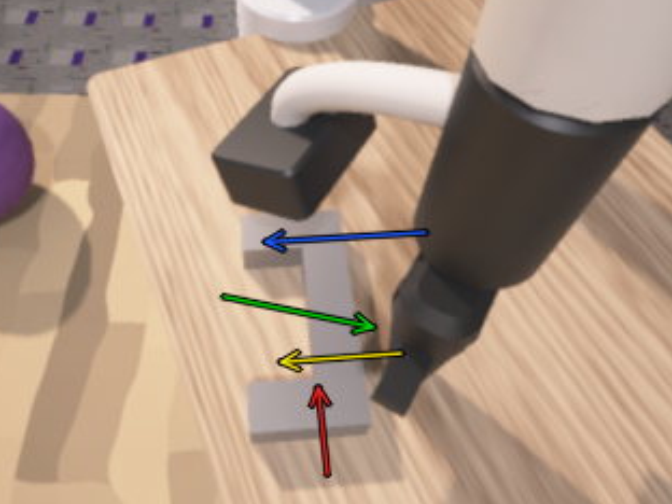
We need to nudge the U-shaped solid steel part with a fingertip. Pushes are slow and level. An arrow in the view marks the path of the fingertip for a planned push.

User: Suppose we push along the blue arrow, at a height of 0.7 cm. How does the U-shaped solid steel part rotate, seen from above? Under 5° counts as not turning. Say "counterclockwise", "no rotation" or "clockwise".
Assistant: counterclockwise
